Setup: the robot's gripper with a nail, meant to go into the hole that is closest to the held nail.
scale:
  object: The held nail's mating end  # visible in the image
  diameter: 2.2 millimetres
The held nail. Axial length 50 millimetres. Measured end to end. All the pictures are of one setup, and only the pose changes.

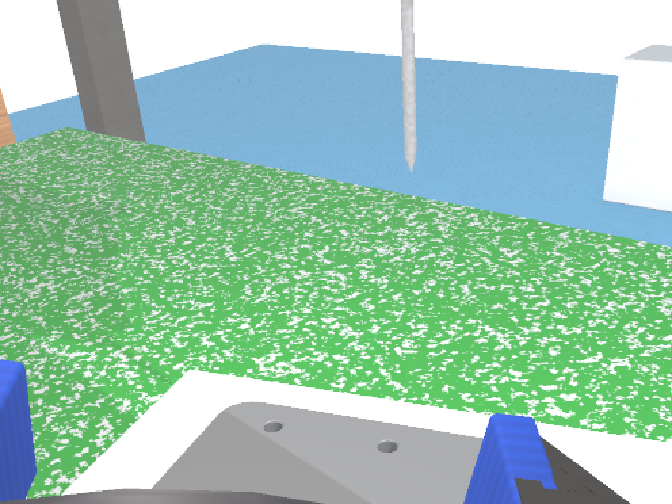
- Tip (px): (411, 171)
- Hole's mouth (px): (387, 445)
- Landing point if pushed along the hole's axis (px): (414, 454)

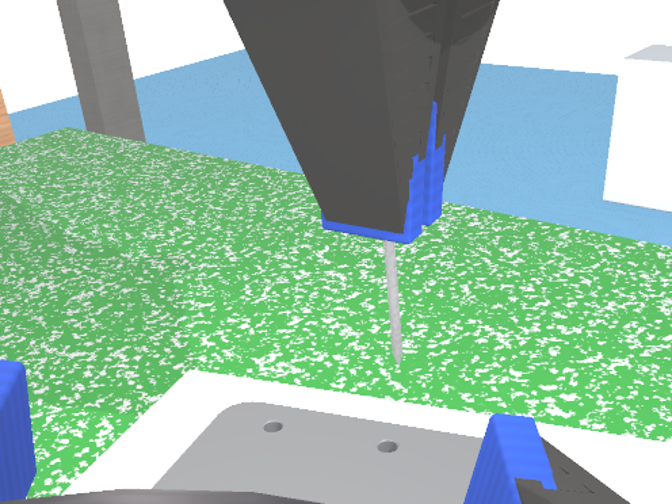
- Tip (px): (398, 365)
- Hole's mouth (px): (387, 445)
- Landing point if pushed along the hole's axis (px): (400, 450)

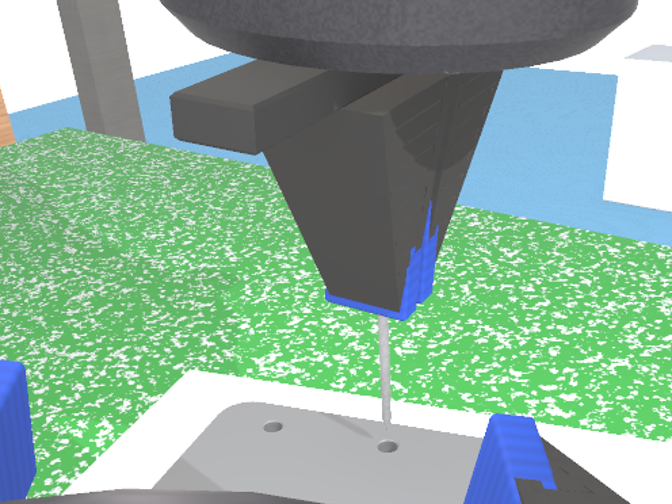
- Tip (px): (387, 430)
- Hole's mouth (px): (387, 445)
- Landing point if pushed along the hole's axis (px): (387, 445)

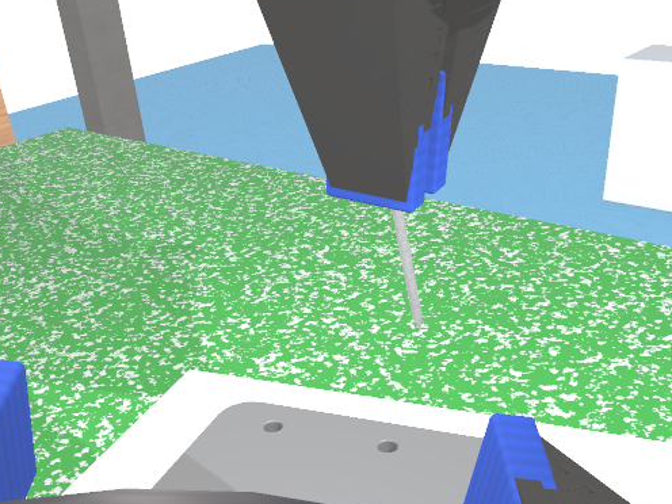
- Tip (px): (419, 329)
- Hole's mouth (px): (387, 445)
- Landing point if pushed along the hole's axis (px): (420, 429)

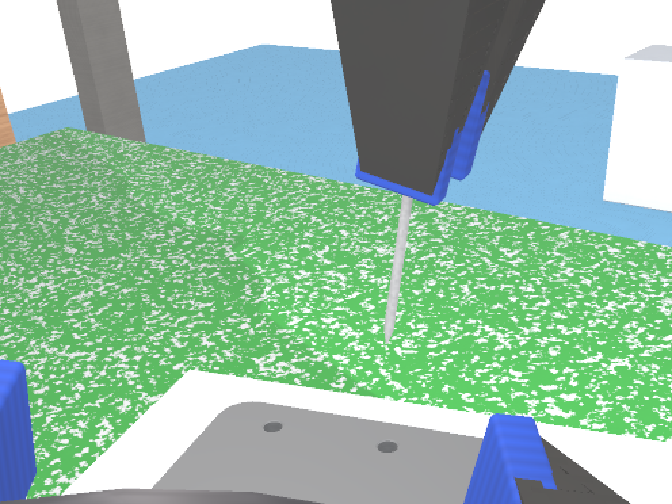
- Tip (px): (386, 344)
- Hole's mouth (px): (387, 445)
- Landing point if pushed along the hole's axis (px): (390, 448)

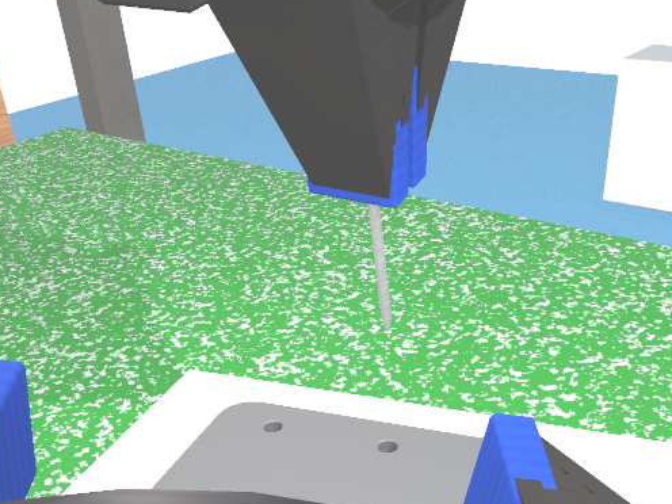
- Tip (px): (388, 331)
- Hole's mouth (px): (387, 445)
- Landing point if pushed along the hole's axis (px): (391, 442)
